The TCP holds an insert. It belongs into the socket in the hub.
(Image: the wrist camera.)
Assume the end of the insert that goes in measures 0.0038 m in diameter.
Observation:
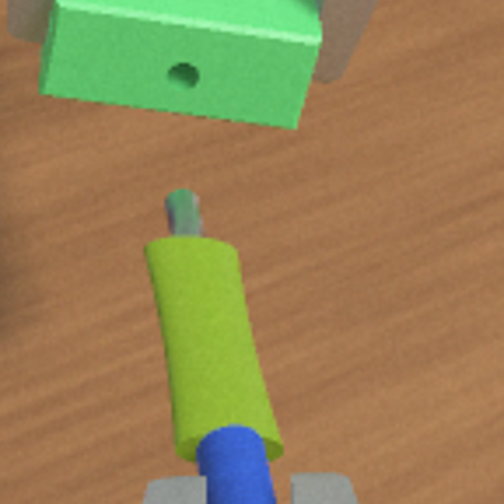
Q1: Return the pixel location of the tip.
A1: (180, 201)
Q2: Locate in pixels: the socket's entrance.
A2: (183, 76)
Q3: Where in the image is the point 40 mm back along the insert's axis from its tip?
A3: (237, 489)
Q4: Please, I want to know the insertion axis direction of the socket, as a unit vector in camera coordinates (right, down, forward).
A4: [-0.07, -0.48, 0.87]
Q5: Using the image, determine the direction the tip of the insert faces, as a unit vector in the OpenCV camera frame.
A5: [-0.15, -0.47, 0.87]
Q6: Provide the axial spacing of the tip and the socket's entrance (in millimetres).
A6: 19.8 mm
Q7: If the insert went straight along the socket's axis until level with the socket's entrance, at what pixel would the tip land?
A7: (175, 96)
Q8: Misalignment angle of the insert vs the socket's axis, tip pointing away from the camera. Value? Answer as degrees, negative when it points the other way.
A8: 0
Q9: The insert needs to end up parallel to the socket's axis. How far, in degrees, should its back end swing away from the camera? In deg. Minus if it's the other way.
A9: 0
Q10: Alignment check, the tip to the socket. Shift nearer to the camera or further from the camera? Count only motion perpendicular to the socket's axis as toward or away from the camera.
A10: nearer
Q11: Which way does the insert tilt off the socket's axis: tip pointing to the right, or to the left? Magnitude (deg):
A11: left, 5°
